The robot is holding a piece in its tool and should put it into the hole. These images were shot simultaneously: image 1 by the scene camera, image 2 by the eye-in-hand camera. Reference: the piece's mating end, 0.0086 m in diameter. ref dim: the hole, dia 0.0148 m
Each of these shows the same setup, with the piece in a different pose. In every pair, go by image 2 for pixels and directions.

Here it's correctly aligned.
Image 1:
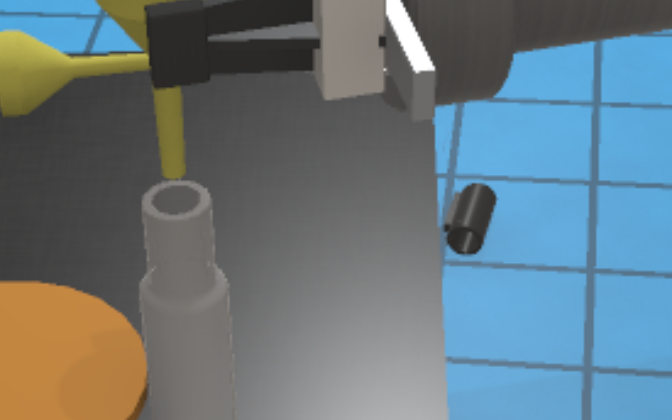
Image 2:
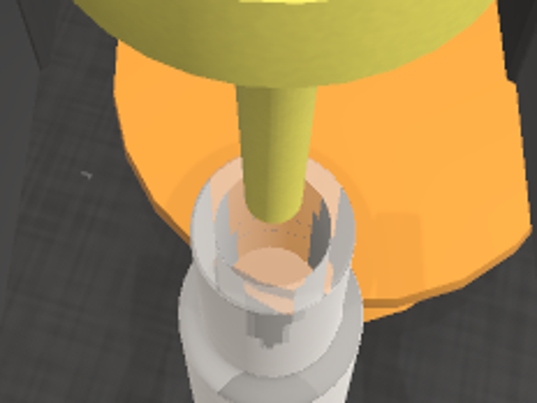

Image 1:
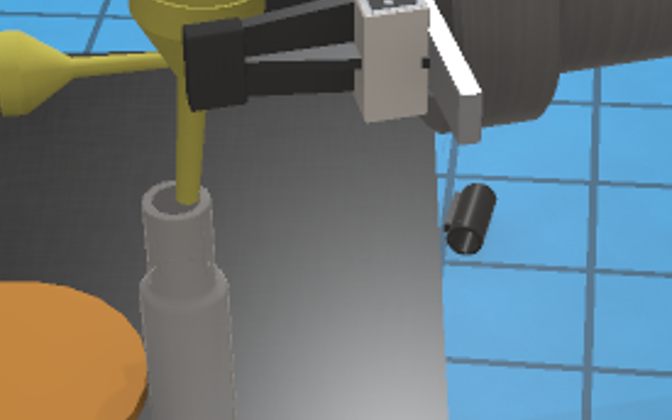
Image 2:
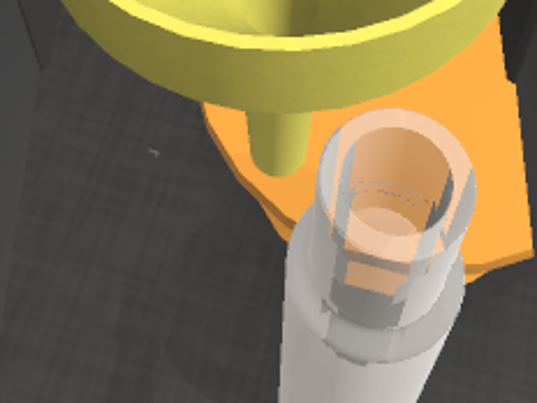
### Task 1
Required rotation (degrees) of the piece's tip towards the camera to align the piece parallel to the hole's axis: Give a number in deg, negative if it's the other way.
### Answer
5.9

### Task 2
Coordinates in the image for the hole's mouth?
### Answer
(396, 179)

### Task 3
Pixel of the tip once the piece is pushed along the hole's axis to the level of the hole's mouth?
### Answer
(277, 187)

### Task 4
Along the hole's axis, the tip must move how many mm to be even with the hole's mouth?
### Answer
11.7 mm

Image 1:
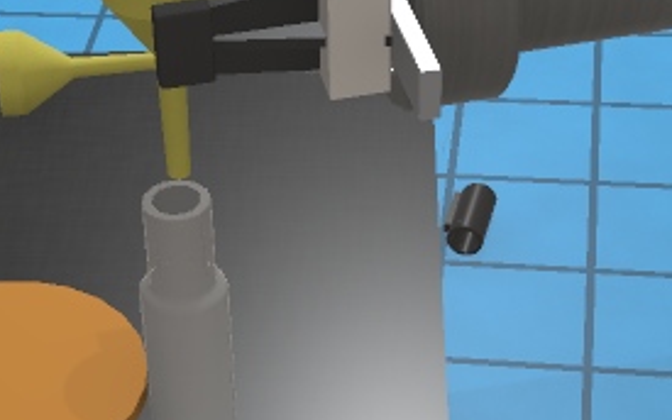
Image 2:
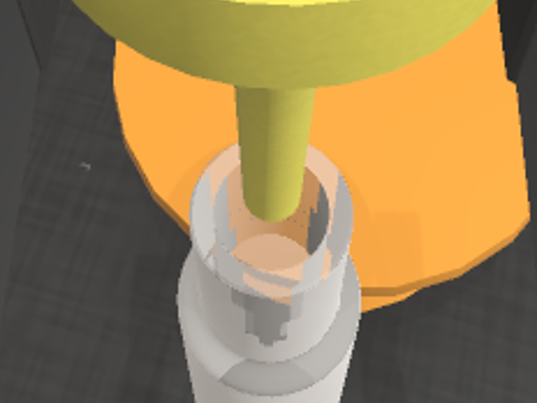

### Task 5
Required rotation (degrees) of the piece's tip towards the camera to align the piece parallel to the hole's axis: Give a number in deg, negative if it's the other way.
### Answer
0.1

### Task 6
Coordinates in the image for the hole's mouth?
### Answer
(271, 211)

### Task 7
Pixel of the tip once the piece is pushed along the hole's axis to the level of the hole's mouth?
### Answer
(271, 223)

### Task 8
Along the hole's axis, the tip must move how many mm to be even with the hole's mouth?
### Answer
9.8 mm

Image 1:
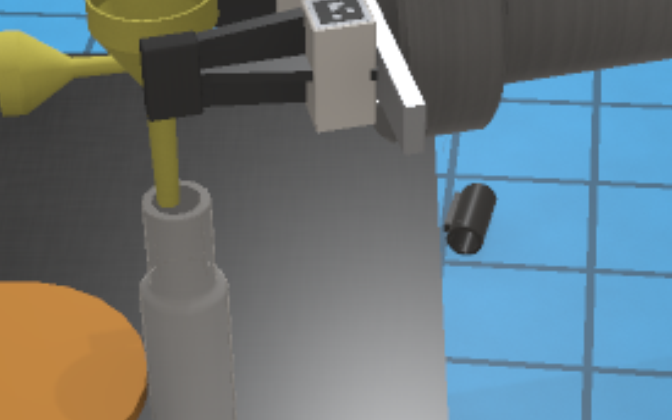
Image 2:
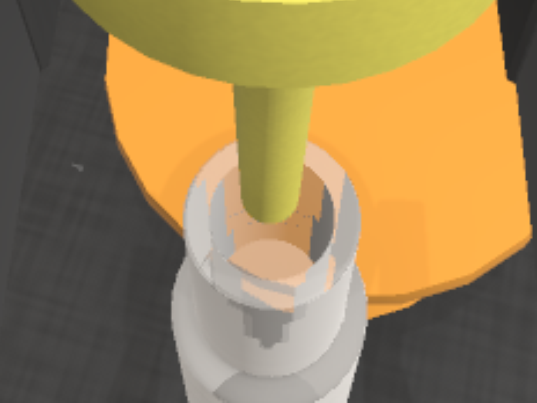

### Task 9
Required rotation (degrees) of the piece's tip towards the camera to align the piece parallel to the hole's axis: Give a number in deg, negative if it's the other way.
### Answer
0.0

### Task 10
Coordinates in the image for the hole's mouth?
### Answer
(271, 215)

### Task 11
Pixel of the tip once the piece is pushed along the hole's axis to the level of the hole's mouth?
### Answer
(269, 195)

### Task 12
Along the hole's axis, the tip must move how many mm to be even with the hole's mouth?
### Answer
0.2 mm
